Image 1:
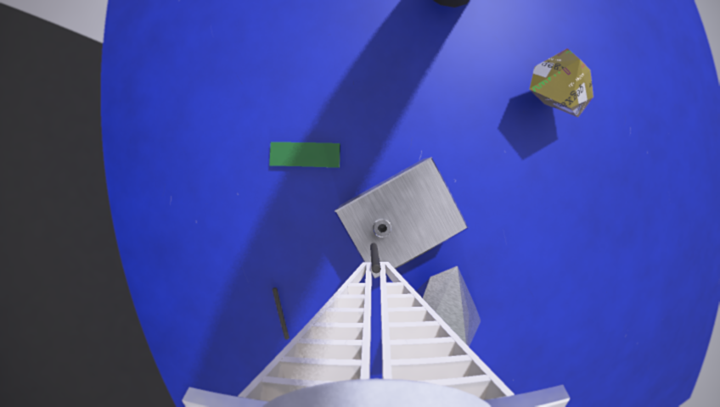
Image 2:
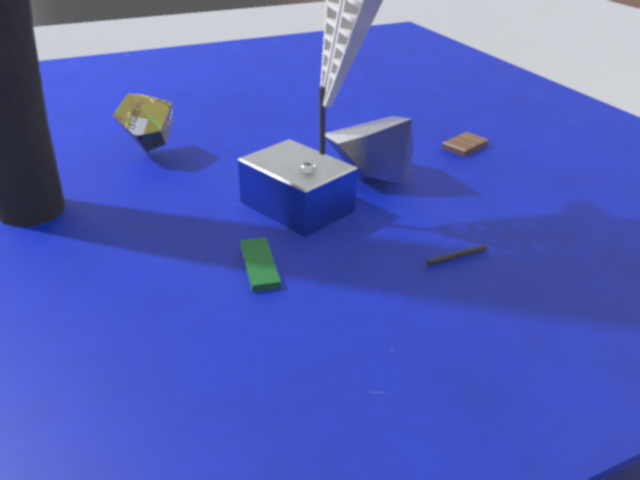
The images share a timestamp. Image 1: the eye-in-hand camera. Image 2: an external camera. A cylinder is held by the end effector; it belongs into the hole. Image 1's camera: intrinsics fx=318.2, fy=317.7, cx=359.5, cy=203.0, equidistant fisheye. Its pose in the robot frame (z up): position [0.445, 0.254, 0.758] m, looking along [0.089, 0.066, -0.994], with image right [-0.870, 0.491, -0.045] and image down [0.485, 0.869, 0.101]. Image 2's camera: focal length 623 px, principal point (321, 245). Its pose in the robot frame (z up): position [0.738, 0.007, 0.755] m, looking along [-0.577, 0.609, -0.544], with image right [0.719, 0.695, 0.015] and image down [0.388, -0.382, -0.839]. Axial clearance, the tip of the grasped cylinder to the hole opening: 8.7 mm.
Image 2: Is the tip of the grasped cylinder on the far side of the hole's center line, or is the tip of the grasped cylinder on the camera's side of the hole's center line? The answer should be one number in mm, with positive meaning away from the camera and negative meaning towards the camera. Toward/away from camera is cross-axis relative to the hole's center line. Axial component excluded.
-2.4
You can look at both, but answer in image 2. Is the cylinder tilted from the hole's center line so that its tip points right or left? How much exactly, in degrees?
right, 1 deg
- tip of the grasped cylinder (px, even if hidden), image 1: (373, 246)
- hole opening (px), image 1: (382, 228)
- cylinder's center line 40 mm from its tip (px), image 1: (375, 264)
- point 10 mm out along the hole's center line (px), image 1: (382, 231)
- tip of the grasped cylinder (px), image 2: (322, 154)
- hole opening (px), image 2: (307, 163)
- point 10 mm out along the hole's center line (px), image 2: (307, 150)
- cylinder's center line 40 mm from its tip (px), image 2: (322, 97)
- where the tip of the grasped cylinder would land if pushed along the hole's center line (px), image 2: (322, 165)
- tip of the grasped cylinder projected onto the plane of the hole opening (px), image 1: (373, 242)
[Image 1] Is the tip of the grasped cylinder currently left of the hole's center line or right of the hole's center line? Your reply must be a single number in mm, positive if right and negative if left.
-5.2
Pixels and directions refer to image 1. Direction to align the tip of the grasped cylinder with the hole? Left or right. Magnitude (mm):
right, 5.2 mm
